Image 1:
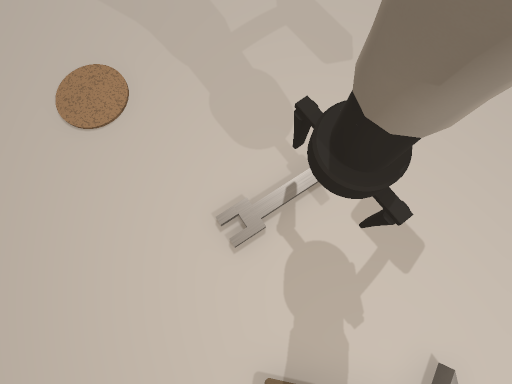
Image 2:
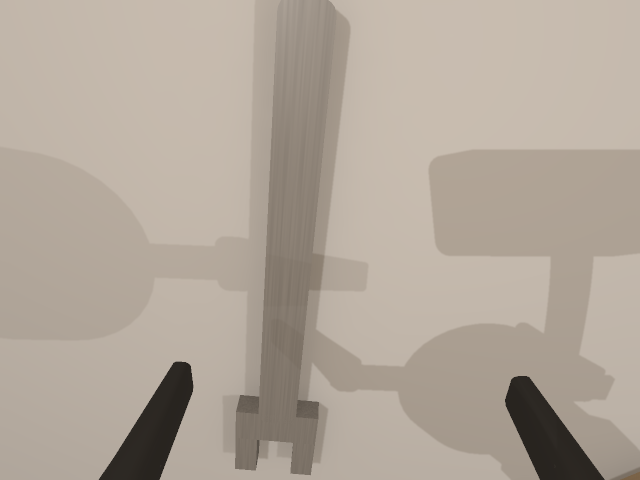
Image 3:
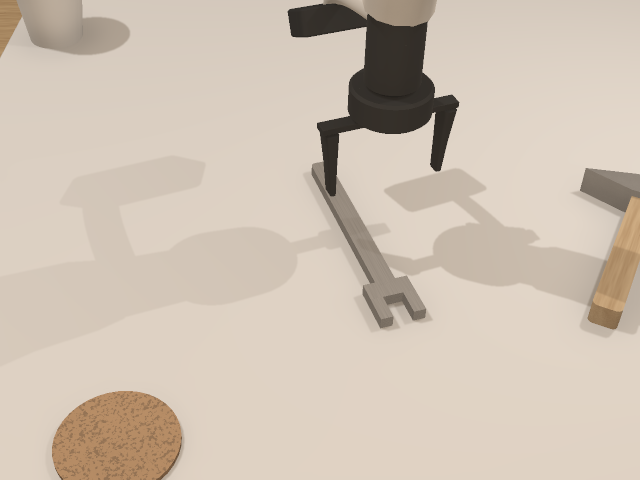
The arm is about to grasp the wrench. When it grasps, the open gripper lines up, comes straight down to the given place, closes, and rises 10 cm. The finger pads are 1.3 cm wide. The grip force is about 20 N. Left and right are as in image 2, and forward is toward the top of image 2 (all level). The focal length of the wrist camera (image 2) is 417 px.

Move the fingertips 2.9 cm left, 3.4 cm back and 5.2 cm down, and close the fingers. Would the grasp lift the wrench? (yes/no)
yes
